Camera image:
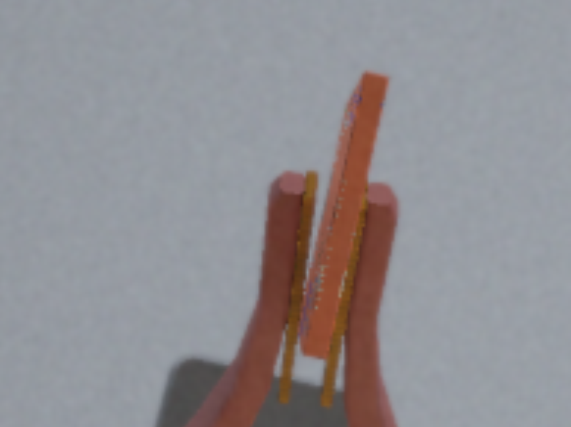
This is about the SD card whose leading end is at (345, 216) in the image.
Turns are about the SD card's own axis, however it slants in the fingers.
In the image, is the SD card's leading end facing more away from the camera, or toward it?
Toward

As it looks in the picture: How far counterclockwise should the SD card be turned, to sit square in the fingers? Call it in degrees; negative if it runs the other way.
6

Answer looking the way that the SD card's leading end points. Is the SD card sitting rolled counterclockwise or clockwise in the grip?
Counterclockwise

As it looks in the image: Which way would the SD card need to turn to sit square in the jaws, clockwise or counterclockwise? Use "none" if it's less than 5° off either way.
Counterclockwise
